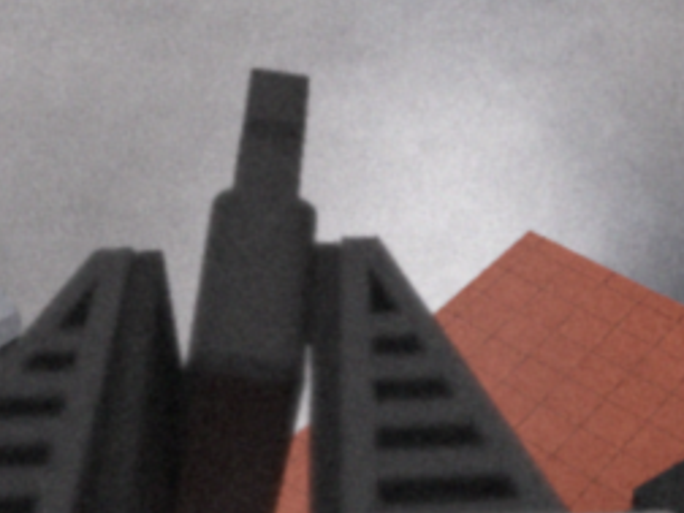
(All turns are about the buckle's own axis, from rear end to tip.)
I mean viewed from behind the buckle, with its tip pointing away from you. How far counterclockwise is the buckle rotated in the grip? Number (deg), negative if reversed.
-13
